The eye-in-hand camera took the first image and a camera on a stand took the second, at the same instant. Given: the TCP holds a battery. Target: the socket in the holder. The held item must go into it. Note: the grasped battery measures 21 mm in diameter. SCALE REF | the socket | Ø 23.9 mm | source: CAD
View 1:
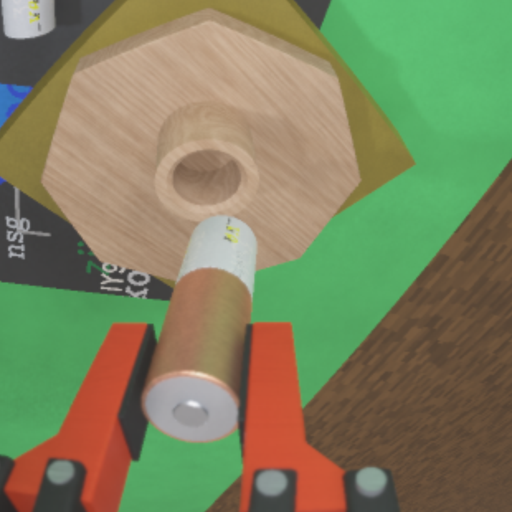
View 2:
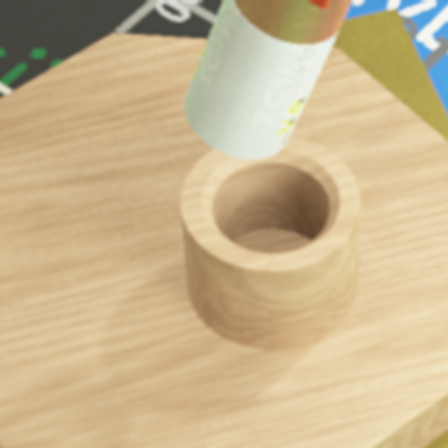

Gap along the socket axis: 25.7 mm
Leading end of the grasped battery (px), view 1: (223,245)
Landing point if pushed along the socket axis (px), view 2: (240,207)
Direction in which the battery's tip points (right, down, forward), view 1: [0.00, -0.51, 0.86]
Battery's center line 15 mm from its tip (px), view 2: (260,63)
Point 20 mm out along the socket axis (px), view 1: (209,222)
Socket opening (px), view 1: (206,183)
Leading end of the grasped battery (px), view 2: (236,118)
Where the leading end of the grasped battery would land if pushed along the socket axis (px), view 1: (219,193)
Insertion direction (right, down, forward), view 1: [-0.14, -0.73, 0.67]
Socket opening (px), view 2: (270,200)
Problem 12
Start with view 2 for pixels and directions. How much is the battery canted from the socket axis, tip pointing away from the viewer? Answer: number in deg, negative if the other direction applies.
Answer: -1
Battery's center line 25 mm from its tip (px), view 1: (214,289)
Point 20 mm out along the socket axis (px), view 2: (269,131)
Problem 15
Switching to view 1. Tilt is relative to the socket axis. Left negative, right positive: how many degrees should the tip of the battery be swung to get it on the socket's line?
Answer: -8°
